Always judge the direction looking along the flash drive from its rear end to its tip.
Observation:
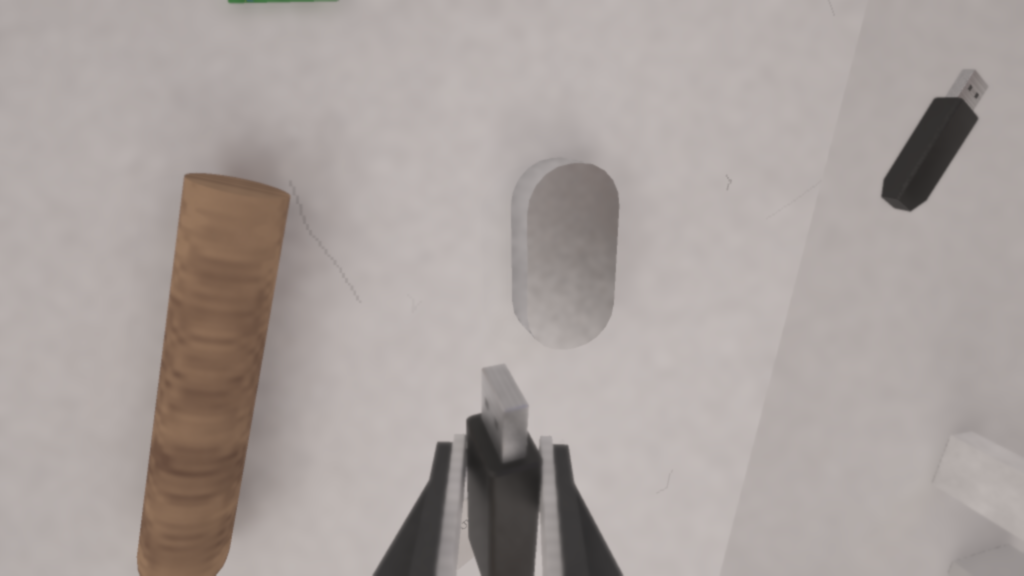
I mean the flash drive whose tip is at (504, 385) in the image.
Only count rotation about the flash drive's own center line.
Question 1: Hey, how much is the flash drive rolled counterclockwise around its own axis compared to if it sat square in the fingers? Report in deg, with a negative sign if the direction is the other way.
-20.3
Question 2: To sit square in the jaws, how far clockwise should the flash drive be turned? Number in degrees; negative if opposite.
-20.3
